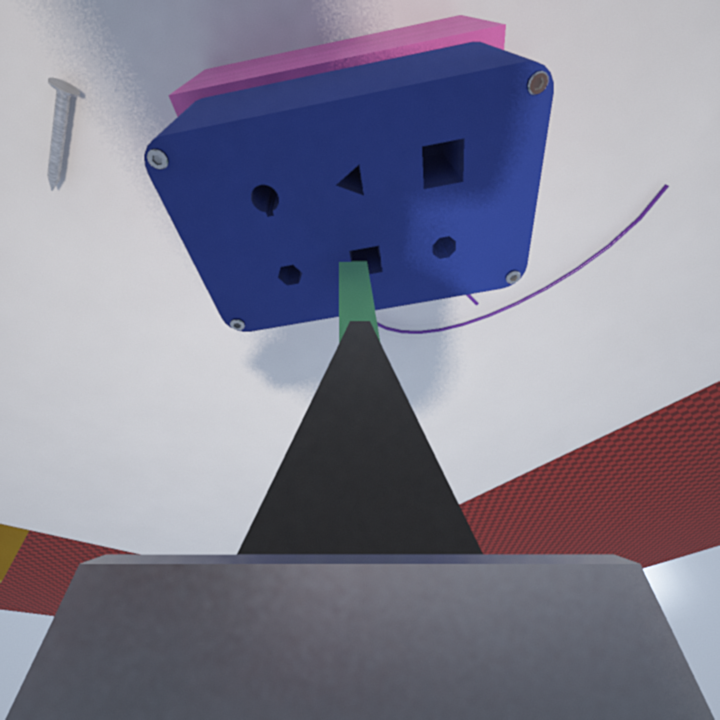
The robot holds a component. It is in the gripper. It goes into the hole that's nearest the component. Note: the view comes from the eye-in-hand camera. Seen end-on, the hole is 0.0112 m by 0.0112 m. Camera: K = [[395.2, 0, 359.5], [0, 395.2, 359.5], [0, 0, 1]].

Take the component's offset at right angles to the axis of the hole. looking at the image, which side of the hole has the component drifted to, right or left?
left
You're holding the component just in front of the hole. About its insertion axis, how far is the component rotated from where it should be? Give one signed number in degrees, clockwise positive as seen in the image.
+9°
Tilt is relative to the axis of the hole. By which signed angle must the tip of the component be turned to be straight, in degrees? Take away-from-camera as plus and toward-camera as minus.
-10°
